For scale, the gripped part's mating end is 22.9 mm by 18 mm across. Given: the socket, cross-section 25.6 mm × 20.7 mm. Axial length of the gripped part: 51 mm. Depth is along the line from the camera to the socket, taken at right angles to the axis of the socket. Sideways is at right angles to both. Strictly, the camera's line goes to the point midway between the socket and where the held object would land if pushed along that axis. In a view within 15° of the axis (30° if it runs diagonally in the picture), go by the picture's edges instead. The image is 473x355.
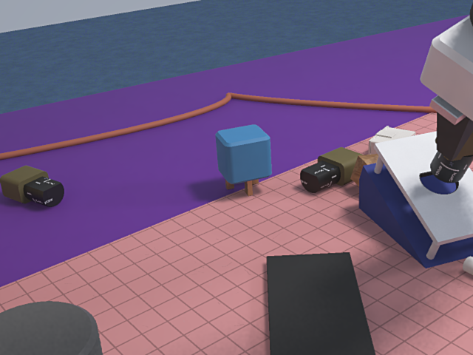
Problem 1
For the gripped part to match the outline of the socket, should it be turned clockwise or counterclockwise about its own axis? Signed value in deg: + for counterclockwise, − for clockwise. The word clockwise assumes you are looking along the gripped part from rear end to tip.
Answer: 1
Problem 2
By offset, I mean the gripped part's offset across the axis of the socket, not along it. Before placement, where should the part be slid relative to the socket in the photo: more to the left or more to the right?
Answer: It should be slid more to the left.
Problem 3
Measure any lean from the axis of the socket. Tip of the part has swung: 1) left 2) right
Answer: 1
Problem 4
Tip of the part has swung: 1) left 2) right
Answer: 1
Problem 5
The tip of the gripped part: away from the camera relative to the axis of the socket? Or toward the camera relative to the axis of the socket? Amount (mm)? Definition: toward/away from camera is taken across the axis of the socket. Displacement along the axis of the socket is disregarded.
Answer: Away, 2.2 mm
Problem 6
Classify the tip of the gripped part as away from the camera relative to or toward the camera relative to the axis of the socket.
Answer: Away
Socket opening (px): (439, 179)
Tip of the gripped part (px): (446, 170)
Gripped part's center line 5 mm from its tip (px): (448, 165)
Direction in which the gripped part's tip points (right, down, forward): [-0.13, 0.61, 0.78]
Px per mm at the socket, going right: 1.5
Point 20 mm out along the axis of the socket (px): (447, 159)
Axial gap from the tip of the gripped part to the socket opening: 8.2 mm
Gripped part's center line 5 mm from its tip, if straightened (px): (448, 165)
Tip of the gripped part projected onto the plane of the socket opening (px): (442, 178)
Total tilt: 5°
